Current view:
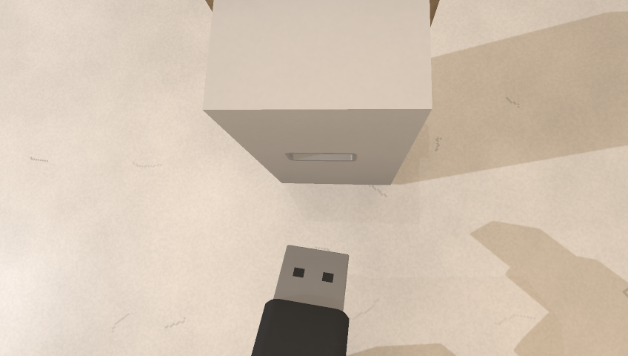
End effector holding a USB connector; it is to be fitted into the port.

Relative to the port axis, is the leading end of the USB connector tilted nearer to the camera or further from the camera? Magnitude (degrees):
Further, 35 deg
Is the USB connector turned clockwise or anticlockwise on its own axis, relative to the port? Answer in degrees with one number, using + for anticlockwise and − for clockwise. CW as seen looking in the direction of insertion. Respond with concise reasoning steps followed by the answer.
Across its leading end, its midline runs from (287, 250) to (348, 260)
Matched to the port, that would run from (287, 252) to (348, 258)
So it's rolled about 5° clockwise
Answer: -5
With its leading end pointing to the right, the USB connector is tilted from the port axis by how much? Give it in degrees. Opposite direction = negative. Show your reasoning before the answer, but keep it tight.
Leading end at (317, 255)
10 mm back along its center line: (308, 303)
If it were straight, that would be at (315, 309)
The difference has a component of 6.5 px to the left
At about 5.49 px/mm, that's 6.5 / 5.49 = 1.2 mm
Its tail end leans asin(1.2 / 10) = 7° that way, so its leading end points to the right
Answer: 7
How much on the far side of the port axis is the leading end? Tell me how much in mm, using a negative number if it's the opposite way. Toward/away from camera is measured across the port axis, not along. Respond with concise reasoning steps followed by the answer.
Leading end at (317, 255), port at (321, 157)
Gap along the axis ≈ 19.3 mm
Pushed straight in, it lands at (320, 159)
Its miss has a component of 2.1 px further from the camera
Scale that way ≈ 1.21 px/mm
Offset = 2.1 / 1.21 = 1.7 mm
Answer: 1.7
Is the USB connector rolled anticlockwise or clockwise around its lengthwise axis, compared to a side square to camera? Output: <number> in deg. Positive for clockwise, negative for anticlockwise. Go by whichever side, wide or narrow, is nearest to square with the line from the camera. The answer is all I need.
-3
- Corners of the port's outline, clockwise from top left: (288, 153), (352, 154), (352, 160), (292, 159)
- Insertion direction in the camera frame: [0.04, -0.98, 0.19]
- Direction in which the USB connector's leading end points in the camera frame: [0.16, -0.68, 0.71]
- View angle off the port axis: 76 deg
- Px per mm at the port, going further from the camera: 1.2
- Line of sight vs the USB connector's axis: 56 deg
